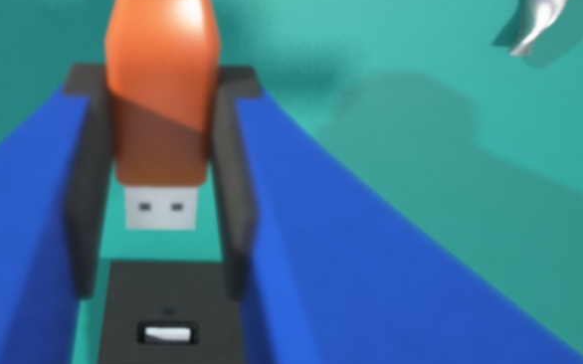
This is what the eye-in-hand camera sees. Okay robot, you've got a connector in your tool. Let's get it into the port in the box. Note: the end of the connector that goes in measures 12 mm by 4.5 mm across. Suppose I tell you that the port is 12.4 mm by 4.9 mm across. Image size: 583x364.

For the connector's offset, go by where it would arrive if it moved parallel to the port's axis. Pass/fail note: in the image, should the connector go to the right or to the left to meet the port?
To the right
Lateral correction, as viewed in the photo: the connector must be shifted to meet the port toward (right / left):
Right
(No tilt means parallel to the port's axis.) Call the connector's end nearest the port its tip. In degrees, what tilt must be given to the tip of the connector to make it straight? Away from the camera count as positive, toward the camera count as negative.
-5°
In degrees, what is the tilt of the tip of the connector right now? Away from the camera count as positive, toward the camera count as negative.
+5°
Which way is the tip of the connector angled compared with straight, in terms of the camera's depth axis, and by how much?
Away from the camera, 5°
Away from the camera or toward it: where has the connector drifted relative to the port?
Toward it
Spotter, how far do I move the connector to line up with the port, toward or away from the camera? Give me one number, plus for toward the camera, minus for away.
-0.9 mm
